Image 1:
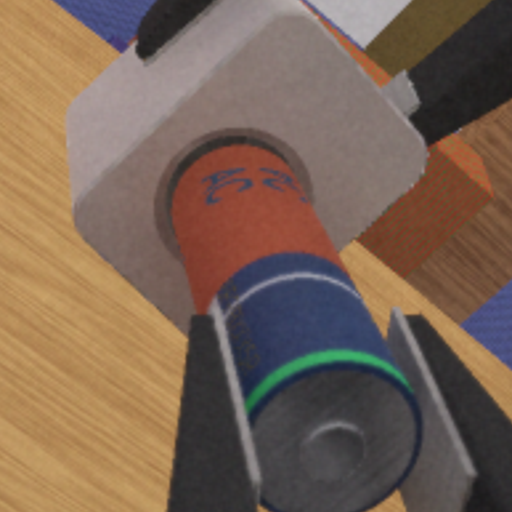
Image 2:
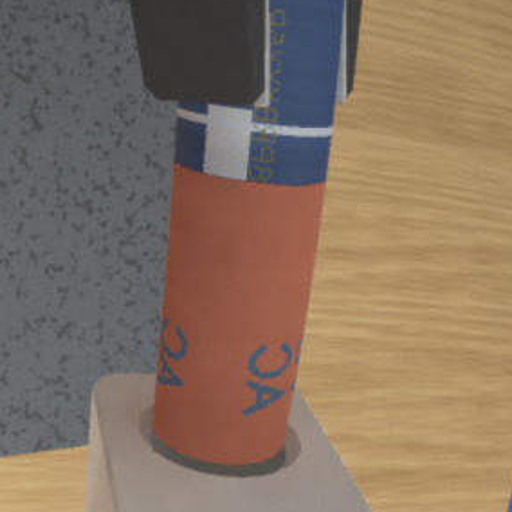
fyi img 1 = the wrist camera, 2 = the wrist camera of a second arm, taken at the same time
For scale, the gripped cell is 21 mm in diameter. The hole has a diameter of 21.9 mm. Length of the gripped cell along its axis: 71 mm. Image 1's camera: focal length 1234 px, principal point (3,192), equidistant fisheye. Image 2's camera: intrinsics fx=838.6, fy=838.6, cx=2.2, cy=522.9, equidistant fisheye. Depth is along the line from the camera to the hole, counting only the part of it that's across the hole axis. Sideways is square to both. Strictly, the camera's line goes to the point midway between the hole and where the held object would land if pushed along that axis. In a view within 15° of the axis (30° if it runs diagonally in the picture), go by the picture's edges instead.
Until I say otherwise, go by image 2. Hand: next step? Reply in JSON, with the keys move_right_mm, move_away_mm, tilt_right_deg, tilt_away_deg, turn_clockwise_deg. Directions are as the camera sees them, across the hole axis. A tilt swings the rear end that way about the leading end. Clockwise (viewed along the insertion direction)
{"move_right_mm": 0.4, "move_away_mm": 0.2, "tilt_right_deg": 0, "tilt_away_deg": 0, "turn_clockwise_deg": 0}
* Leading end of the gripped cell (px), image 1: (236,207)
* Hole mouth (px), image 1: (234,205)
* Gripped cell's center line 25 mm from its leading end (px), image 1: (263,273)
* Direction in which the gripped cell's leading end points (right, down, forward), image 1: [0.02, -0.36, 0.93]
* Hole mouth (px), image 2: (220,432)
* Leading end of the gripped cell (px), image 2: (218,431)
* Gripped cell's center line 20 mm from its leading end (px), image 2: (234,311)
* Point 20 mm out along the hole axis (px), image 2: (237,313)
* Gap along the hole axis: 0 mm
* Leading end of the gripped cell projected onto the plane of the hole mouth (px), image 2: (217,432)
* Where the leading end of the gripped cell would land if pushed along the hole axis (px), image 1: (236,206)
